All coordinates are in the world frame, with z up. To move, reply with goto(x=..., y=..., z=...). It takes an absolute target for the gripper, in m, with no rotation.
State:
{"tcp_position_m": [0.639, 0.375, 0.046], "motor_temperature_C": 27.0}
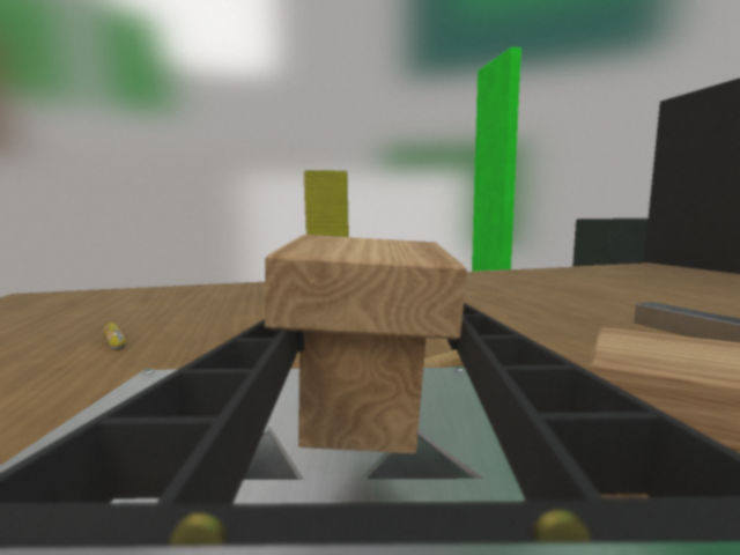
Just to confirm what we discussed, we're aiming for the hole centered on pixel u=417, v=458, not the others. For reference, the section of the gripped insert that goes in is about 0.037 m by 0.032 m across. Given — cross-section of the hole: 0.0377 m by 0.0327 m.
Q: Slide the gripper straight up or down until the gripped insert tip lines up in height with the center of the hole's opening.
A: goto(x=0.639, y=0.375, z=0.033)

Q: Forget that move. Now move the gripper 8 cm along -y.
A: goto(x=0.639, y=0.295, z=0.046)
